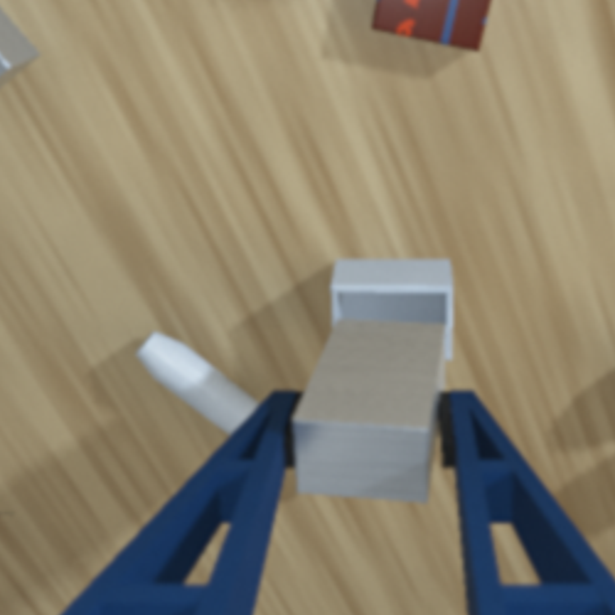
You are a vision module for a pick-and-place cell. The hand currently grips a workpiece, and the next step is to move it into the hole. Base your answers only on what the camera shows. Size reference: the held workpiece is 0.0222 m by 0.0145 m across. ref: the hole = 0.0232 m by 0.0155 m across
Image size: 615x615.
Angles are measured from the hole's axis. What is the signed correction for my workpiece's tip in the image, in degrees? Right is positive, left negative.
-7°

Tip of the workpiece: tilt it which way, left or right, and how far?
7° to the left

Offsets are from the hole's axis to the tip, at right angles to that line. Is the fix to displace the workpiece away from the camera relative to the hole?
No

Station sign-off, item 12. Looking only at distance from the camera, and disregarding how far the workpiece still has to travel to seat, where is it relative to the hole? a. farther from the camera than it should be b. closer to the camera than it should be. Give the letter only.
a

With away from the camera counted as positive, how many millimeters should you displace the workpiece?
-2 mm

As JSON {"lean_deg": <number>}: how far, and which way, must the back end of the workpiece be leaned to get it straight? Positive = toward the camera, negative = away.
{"lean_deg": -2}
